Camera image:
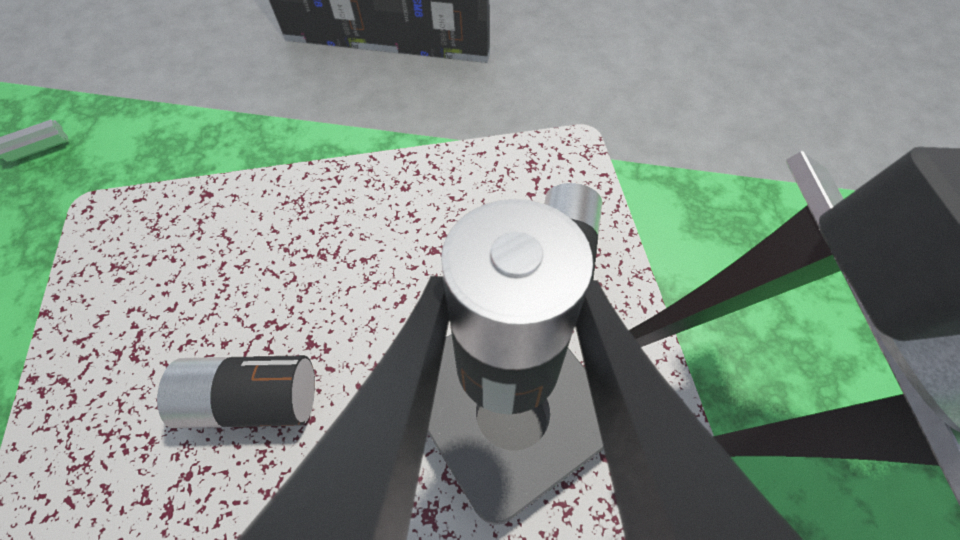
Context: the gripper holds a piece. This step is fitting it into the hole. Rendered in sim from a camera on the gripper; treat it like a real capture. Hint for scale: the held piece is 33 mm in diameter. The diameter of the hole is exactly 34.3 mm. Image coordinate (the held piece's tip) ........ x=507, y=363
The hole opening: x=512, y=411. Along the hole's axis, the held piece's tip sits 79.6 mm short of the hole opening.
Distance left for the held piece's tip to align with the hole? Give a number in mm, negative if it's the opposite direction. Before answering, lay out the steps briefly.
Leading end at x=507, y=363, hole at x=512, y=411
Gap along the axis ≈ 79.6 mm
Pushed straight in, it lands at x=503, y=418
Its miss has a component of 10.1 px left
Scale that way ≈ 2.18 px/mm
Offset = 10.1 / 2.18 = 4.6 mm
So: -4.6
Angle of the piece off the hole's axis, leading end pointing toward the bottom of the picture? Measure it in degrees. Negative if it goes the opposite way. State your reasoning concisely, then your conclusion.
Leading end at x=507, y=363
50 mm back along its center line: x=514, y=281
If it were straight, that would be at x=513, y=295
The difference has a component of 13.5 px toward the top of the picture
At about 3.81 px/mm, that's 13.5 / 3.81 = 3.5 mm
Its upper end leans asin(3.5 / 50) = 4° that way, so its leading end points toward the bottom of the picture
So: 4
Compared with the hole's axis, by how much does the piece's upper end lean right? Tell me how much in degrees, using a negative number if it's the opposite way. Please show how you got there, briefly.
Leading end at x=507, y=363
50 mm back along its center line: x=514, y=281
If it were straight, that would be at x=513, y=295
The difference has a component of 1.4 px right
At about 4.27 px/mm, that's 1.4 / 4.27 = 0.3 mm
Its upper end leans asin(0.3 / 50) = 0° that way
So: 0
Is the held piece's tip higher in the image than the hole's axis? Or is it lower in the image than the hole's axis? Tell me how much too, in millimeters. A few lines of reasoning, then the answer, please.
Leading end at x=507, y=363, hole at x=512, y=411
Gap along the axis ≈ 79.6 mm
Pushed straight in, it lands at x=503, y=418
Its miss has a component of 7.1 px toward the bottom of the picture
Scale that way ≈ 2.21 px/mm
Offset = 7.1 / 2.21 = 3.2 mm
So: 3.2 mm lower
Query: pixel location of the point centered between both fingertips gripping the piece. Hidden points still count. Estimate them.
x=512, y=299
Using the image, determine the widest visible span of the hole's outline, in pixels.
76
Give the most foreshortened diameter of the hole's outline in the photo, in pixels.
73
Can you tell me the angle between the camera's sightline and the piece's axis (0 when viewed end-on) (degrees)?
22
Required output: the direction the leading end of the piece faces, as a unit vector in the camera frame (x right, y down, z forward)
[0.01, 0.54, 0.84]
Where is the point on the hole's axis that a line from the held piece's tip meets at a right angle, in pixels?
x=521, y=353
